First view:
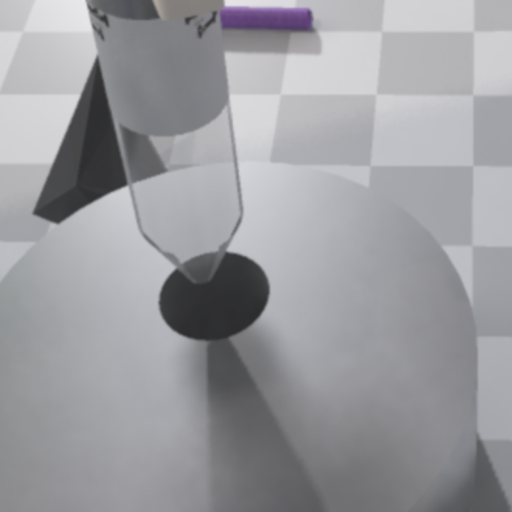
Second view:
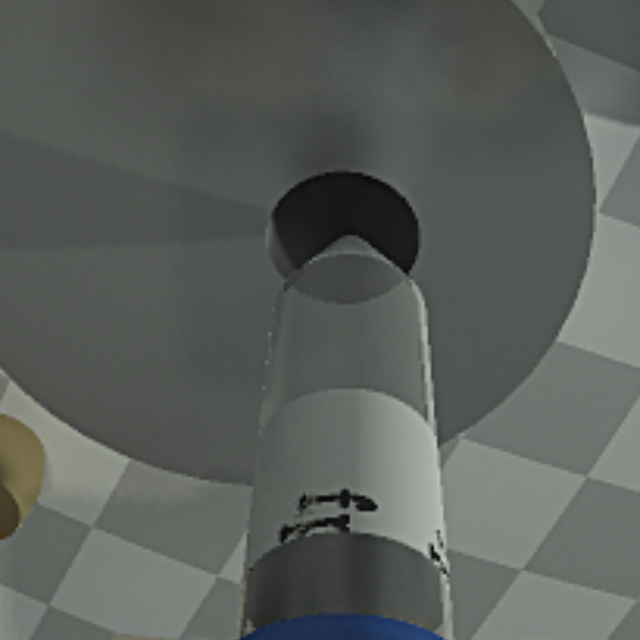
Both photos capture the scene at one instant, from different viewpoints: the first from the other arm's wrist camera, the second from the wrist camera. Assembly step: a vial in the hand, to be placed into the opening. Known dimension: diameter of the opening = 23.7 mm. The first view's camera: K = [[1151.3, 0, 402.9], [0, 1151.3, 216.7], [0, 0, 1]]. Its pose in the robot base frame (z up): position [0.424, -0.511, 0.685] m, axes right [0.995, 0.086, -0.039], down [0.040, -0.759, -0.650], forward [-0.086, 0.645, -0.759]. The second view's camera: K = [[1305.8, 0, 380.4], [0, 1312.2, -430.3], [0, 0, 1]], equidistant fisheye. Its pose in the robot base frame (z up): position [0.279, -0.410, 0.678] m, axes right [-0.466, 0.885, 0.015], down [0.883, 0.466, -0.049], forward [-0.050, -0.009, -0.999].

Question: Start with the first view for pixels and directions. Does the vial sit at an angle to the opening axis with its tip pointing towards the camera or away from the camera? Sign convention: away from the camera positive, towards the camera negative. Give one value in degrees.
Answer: 0
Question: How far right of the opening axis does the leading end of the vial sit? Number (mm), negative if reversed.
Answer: -1.5
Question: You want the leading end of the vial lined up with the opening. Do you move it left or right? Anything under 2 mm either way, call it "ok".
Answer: ok
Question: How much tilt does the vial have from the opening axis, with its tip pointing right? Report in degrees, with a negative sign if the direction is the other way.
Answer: -4
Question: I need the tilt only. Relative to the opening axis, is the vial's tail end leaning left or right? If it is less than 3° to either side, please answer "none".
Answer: Right
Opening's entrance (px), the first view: (214, 294)
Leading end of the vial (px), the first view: (200, 274)
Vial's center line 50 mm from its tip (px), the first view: (169, 95)
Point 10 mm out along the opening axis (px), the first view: (206, 265)
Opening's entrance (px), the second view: (343, 239)
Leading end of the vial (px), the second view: (350, 250)
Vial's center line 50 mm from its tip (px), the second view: (347, 456)
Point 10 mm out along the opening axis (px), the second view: (342, 268)
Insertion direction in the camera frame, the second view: [-0.02, 0.05, 1.00]
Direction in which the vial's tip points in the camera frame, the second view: [-0.01, -0.01, 1.00]
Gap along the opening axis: 6.6 mm
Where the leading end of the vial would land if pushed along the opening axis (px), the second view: (350, 231)
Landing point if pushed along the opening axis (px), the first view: (206, 293)
